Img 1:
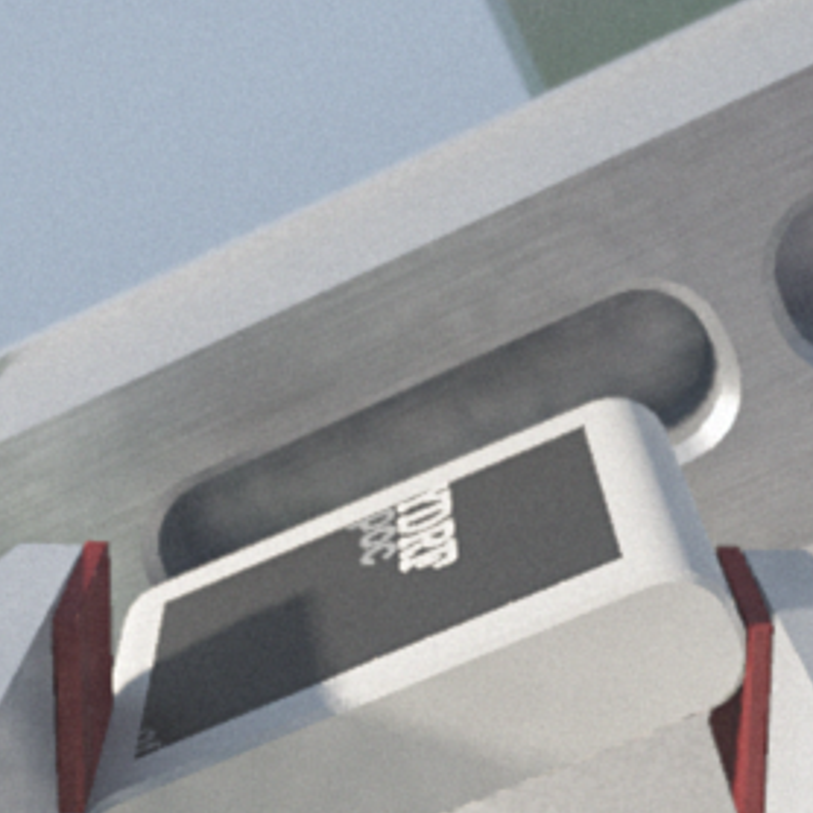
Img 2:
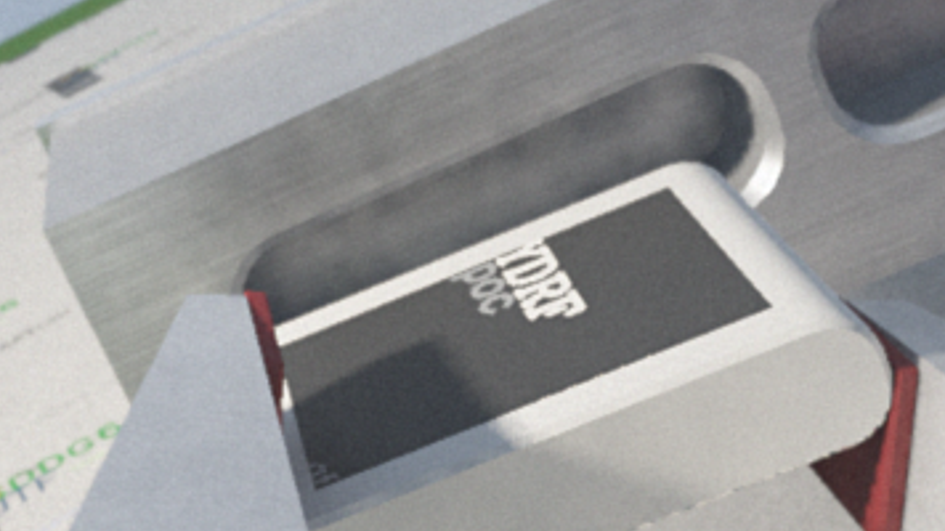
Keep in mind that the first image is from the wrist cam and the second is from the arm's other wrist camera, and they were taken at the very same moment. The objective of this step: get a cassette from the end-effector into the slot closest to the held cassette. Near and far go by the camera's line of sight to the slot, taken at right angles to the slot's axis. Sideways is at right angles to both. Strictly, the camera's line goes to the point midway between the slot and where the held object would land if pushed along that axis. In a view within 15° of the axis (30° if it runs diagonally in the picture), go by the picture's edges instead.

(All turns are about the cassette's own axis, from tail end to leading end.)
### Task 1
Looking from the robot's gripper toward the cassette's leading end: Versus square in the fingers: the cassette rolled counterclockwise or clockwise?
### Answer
counterclockwise
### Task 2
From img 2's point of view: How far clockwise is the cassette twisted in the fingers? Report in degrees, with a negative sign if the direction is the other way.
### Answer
-24
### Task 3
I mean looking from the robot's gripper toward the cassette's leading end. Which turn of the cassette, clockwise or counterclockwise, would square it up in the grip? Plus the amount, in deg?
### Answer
clockwise, 24°
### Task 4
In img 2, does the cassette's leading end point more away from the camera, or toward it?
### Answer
away
